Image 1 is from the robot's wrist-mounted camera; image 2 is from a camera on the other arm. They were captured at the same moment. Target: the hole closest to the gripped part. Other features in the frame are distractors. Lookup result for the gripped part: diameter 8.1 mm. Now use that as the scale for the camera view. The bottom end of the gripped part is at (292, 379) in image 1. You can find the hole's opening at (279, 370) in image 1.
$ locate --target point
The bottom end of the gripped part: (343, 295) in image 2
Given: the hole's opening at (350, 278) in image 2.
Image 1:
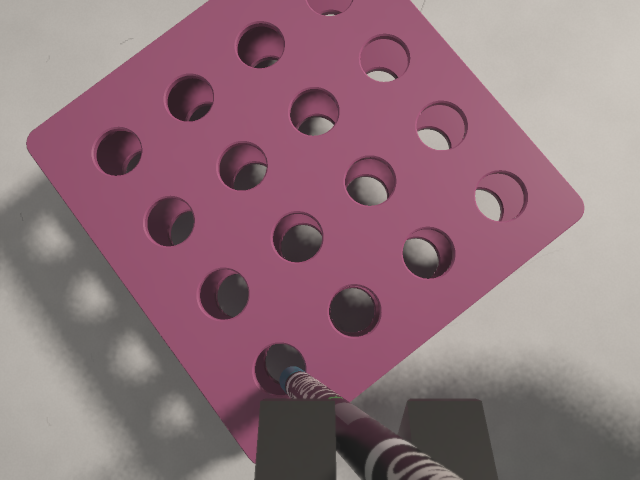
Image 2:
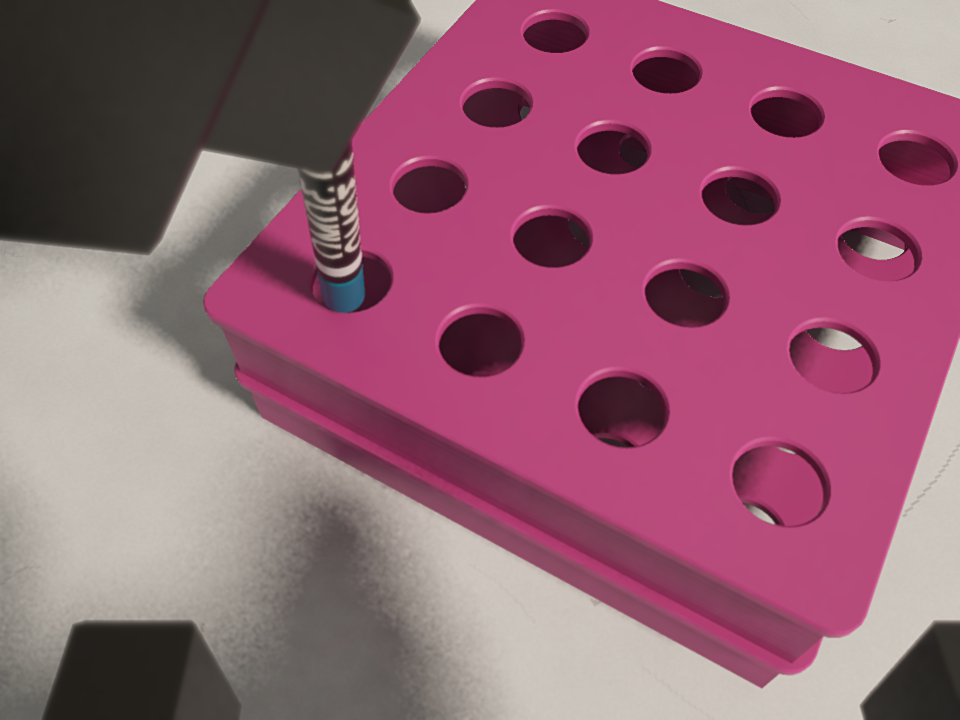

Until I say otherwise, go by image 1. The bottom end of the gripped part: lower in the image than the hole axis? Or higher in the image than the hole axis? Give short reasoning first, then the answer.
Leading end at (292, 379), hole at (279, 370)
Gap along the axis ≈ 0.9 mm
Pushed straight in, it lands at (292, 379)
Its miss has a component of 8.9 px down in the image
Scale that way ≈ 3.35 px/mm
Offset = 8.9 / 3.35 = 2.7 mm
=> Lower
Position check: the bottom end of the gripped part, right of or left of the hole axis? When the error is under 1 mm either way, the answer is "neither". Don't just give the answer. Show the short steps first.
Leading end at (292, 379), hole at (279, 370)
Gap along the axis ≈ 0.9 mm
Pushed straight in, it lands at (292, 379)
Its miss has a component of 13.3 px right
Scale that way ≈ 3.26 px/mm
Offset = 13.3 / 3.26 = 4.1 mm
=> Right
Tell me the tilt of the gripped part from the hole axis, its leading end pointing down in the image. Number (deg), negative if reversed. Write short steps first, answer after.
Leading end at (292, 379)
50 mm back along its center line: (326, 410)
If it were straight, that would be at (271, 413)
The difference has a component of 1.9 px up in the image
At about 4.89 px/mm, that's 1.9 / 4.89 = 0.4 mm
Its tail end leans asin(0.4 / 50) = 0° that way
=> 0
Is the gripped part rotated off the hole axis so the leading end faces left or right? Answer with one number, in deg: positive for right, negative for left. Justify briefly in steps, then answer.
Leading end at (292, 379)
50 mm back along its center line: (326, 410)
If it were straight, that would be at (271, 413)
The difference has a component of 54.8 px right
At about 4.73 px/mm, that's 54.8 / 4.73 = 11.6 mm
Its tail end leans asin(11.6 / 50) = 13° that way, so its leading end points left
=> -13
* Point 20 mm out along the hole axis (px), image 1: (271, 379)
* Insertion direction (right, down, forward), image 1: [0.03, 0.12, 0.99]
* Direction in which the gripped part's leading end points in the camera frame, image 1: [-0.20, 0.12, 0.97]
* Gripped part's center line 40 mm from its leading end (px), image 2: (328, 184)
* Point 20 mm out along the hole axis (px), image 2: (336, 208)
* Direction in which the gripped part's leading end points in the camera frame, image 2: [-0.09, 0.35, 0.93]
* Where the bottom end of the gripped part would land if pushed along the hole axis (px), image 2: (344, 298)
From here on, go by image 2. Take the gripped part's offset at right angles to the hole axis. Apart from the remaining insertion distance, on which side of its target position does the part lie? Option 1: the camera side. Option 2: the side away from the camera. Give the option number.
1
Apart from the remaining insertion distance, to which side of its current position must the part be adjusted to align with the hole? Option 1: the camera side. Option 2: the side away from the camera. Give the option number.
2
